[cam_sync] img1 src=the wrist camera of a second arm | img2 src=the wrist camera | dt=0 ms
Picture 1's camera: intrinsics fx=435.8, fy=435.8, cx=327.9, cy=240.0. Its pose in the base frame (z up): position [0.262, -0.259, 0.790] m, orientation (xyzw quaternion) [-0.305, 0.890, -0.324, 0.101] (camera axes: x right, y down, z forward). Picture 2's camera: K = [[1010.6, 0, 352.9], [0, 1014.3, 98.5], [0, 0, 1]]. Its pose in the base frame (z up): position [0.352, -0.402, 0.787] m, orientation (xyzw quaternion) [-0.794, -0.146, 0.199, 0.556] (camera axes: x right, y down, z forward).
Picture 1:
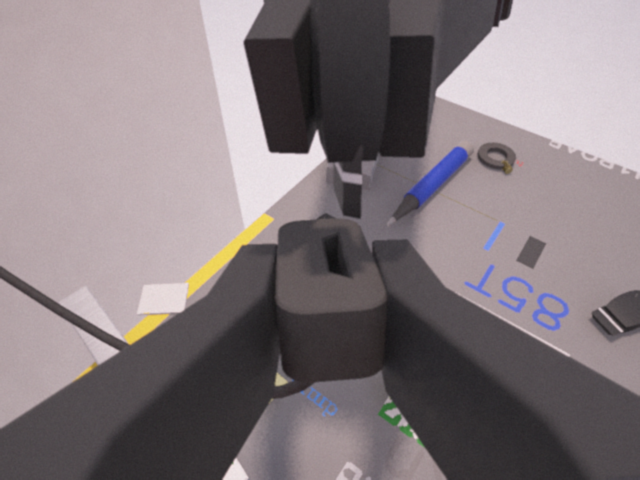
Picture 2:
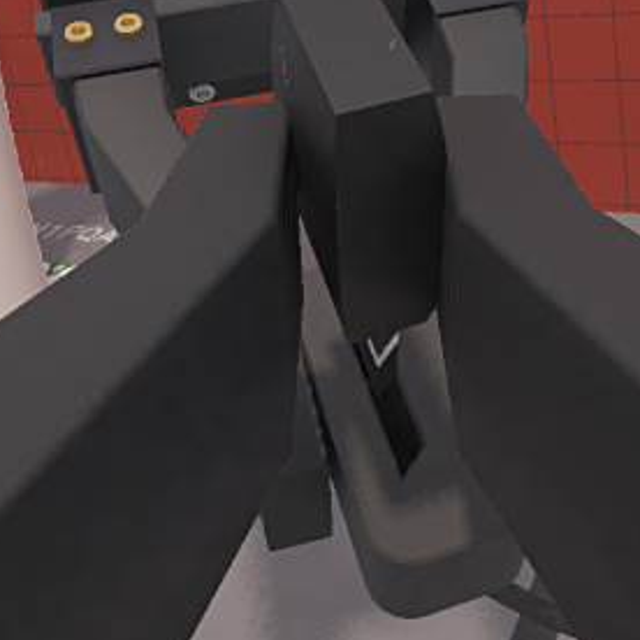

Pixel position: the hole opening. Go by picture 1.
(334, 253)
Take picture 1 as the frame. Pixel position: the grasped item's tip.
(345, 202)
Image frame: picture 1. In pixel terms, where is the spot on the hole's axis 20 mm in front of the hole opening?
(333, 164)
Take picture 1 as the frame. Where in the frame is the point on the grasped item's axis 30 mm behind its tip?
(345, 40)
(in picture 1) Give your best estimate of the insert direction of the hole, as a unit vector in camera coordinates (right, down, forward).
[0.02, 0.91, 0.42]
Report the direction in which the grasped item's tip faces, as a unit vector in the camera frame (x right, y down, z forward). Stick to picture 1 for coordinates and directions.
[0.02, 0.91, 0.42]
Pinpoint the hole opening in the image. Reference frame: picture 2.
(386, 392)
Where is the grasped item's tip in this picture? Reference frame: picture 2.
(362, 324)
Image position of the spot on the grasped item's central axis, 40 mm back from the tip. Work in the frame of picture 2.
(352, 68)
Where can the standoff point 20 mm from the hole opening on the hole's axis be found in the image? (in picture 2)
(385, 296)
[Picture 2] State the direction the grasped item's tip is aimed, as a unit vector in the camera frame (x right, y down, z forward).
[0.03, 0.73, 0.68]
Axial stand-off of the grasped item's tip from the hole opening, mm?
13 mm
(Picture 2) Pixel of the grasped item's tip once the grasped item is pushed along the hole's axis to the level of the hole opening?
(365, 382)
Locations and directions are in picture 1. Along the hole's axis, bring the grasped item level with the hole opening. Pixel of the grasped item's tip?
(345, 257)
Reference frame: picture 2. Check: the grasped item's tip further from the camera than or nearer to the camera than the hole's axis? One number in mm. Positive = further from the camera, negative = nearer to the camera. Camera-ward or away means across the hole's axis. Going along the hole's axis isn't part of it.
1
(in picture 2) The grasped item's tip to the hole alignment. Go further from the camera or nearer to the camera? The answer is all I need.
nearer
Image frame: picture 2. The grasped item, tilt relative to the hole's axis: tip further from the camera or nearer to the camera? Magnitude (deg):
0°
